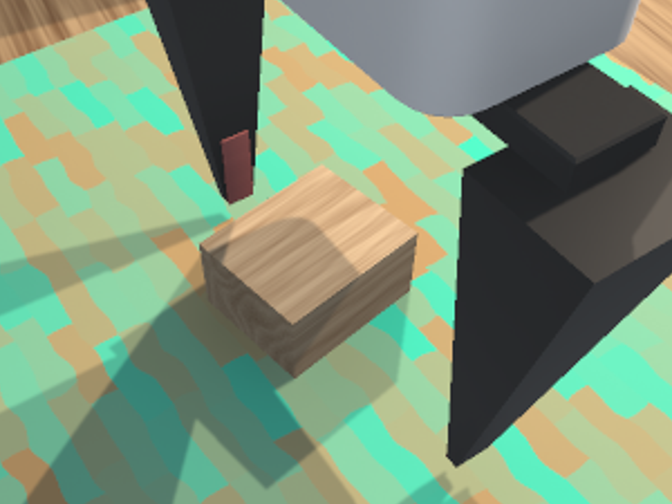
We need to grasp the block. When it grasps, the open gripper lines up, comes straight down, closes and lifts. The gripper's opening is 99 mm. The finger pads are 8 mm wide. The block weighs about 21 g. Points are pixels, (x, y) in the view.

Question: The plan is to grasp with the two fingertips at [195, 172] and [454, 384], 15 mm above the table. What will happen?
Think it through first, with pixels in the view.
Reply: Way in: clear.
The fingers overlap it by 8 mm from their tips.
Width at the pads: 35 mm
Once gripped, the pads press on it head-on.
Weight: about 21 g
Center of mass: [308, 268], 1 mm horizontally from the middle of where it's gripped
The pads can hold that.
Answer: It's held firmly, and lifts cleanly.
